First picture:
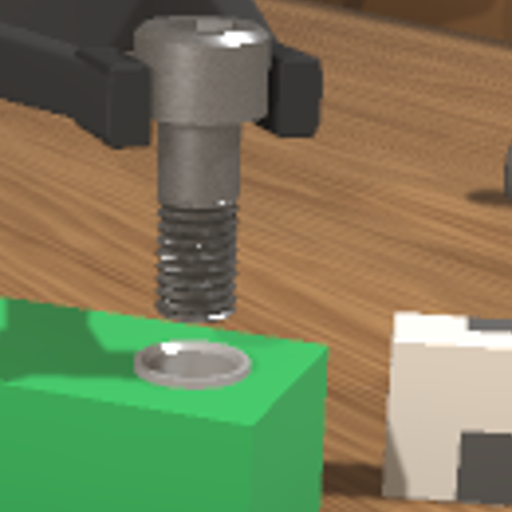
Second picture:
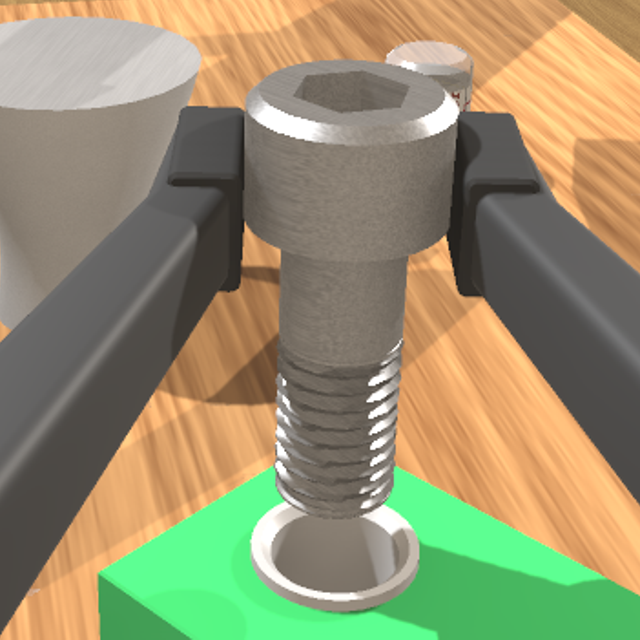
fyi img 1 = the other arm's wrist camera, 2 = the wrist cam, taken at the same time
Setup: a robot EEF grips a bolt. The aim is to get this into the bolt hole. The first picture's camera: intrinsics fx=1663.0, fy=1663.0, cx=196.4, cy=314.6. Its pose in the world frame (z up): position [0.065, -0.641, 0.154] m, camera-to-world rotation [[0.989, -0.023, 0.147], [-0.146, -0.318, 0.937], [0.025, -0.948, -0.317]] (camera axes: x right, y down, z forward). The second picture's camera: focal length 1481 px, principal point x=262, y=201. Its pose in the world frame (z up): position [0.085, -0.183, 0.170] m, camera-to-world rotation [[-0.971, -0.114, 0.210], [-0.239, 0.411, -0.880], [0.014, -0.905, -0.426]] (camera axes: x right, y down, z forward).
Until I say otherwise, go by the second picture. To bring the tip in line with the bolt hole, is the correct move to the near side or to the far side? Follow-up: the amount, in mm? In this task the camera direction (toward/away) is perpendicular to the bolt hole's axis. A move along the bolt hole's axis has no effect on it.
Far side, 0.3 mm
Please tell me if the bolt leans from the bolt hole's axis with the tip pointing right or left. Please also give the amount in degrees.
Left, 0.3°
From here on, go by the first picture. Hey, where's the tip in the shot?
x=195, y=311
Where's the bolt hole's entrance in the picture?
x=192, y=359
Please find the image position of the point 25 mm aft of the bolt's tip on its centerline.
x=198, y=185
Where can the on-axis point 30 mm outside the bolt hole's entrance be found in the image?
x=195, y=210
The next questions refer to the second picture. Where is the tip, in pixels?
x=333, y=484
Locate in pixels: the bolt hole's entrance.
x=335, y=543
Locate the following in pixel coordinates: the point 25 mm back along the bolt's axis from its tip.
x=341, y=318
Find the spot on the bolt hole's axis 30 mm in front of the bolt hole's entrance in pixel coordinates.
x=343, y=351
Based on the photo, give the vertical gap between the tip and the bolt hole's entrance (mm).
9.8 mm
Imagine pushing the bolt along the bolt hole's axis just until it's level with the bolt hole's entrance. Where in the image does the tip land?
x=330, y=545
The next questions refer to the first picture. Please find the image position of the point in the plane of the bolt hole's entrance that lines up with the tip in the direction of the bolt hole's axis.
x=194, y=359
